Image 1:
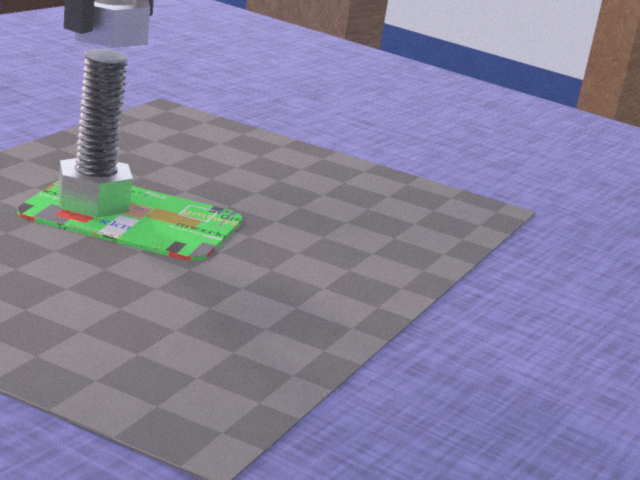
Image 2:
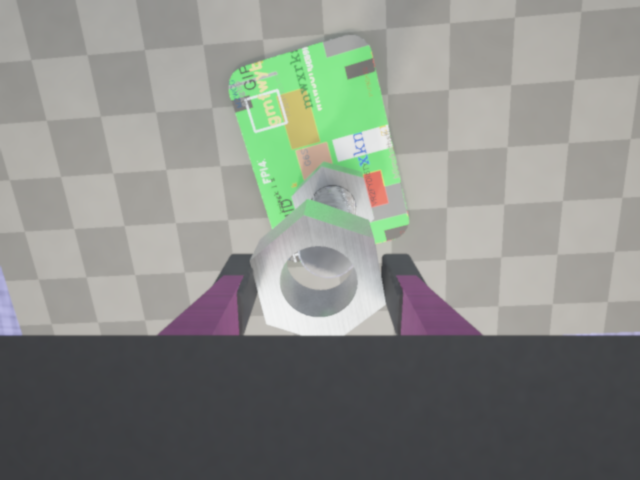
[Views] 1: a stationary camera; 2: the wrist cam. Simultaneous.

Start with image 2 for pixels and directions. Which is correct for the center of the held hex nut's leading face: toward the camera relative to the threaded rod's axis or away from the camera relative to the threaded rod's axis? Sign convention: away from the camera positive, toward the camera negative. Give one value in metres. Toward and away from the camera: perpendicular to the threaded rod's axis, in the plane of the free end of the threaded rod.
0.0003
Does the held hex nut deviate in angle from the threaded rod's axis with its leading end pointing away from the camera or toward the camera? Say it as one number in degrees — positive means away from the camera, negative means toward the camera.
-1.0
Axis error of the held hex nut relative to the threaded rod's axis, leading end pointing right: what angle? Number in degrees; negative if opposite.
-2.0
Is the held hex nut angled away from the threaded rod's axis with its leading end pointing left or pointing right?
Left
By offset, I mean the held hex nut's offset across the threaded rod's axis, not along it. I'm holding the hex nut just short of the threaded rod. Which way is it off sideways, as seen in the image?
Left.
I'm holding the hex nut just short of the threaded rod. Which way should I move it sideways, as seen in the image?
Right.
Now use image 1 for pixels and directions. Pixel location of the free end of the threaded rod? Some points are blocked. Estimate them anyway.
[106, 54]
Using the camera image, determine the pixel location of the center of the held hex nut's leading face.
[111, 37]
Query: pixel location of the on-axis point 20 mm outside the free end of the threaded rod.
[109, 18]
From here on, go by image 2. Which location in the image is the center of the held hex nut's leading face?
[320, 258]
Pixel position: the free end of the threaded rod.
[328, 250]
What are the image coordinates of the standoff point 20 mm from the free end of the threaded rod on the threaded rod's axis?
[325, 270]
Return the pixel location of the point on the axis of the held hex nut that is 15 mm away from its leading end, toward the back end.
[319, 275]
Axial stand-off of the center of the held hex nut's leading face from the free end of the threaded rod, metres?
0.0093 m
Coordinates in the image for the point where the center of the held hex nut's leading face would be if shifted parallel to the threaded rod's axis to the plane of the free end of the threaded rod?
[321, 250]
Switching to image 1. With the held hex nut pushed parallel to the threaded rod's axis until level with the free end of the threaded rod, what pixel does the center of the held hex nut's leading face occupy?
[109, 53]
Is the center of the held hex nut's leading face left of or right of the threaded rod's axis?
Right
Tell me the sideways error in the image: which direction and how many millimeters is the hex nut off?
Right, 1.5 mm
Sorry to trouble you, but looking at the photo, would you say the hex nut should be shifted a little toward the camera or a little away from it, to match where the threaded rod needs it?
toward
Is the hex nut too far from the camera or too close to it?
Too far from the camera, by 1.9 mm.
